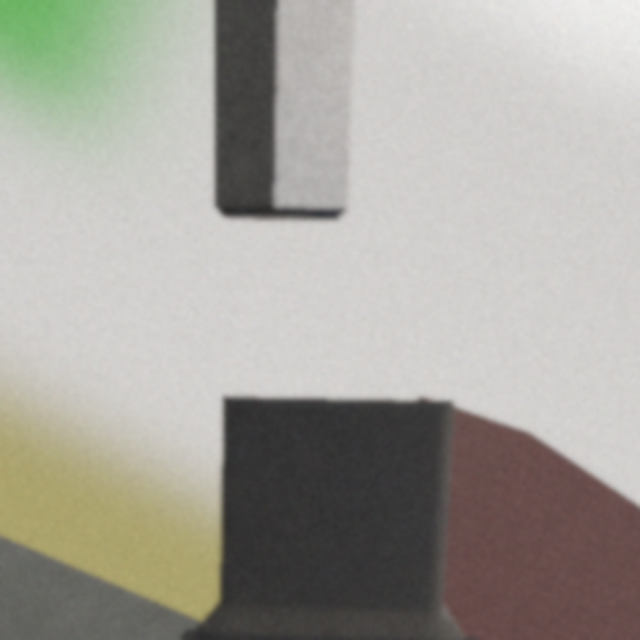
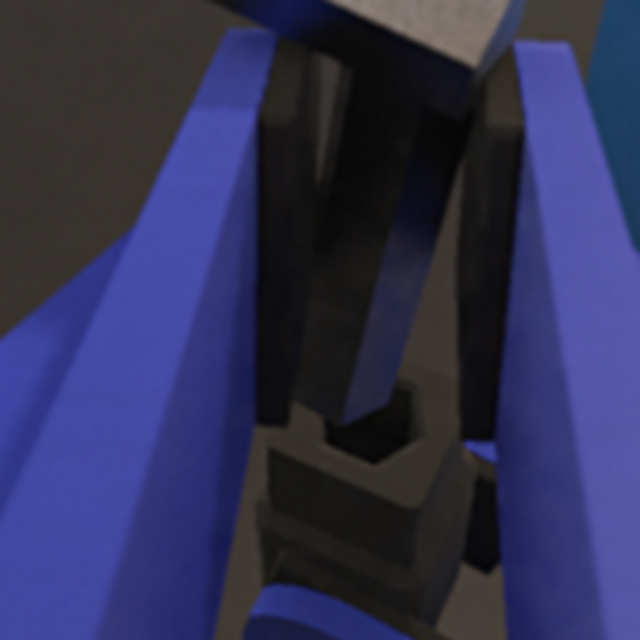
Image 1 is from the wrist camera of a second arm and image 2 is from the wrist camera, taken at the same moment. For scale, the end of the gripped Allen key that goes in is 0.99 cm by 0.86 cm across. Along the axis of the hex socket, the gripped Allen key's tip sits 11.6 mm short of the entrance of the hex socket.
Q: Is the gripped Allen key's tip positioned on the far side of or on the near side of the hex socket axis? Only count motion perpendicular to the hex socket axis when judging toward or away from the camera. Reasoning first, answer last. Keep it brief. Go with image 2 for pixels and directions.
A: Image 2: tip at (337, 379), hex socket at (369, 415)
Image 1: tip at (282, 219), hex socket at (338, 402)
Let g be the gap along the axis, d the offset away from image 2's camera, and s the offset to the right in image 2
s ≈ -3.0 mm
In image 2 it looks 3.0 mm out along the axis: 0.51 g + 0.86 d + 0.02 s = 3.0
In image 1 it looks 11.5 mm out along the axis: 1.0 g - 0.01 d + 0.03 s = 11.5
Solving: g = 11.6 mm, d = -3.3 mm
Answer: Near side

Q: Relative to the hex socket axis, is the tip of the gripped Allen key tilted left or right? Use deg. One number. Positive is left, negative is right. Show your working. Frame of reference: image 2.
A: Tip at (337, 379)
30 mm back along its center line: (385, 177)
If it were straight, that would be at (339, 158)
The difference has a component of 46.8 px right
At about 13.85 px/mm, that's 46.8 / 13.85 = 3.4 mm
Its back end leans asin(3.4 / 30) = 7° that way, so its tip points left
Answer: 7

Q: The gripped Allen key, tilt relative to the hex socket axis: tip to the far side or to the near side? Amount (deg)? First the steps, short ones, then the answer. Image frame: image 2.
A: If it were straight, the gripped Allen key would be seen about 32° from end-on
It's seen about 29° from end-on
Its back end leans 32 - 29 = 3° to the near side, so its tip points to the far side
Answer: Far side, 3°

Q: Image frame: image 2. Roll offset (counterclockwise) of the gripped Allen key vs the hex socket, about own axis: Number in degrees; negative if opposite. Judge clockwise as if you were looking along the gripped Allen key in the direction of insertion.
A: -3
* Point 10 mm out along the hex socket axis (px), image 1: (344, 242)
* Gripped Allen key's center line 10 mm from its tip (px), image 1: (285, 45)
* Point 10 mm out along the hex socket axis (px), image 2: (371, 358)
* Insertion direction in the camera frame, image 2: [0.03, 0.65, 0.75]
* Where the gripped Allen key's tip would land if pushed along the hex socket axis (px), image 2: (337, 444)
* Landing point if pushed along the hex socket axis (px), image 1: (277, 402)

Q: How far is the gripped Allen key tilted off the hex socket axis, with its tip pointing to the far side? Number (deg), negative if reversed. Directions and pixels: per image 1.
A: 7

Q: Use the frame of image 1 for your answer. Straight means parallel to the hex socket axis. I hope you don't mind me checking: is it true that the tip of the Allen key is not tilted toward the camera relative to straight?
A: Yes
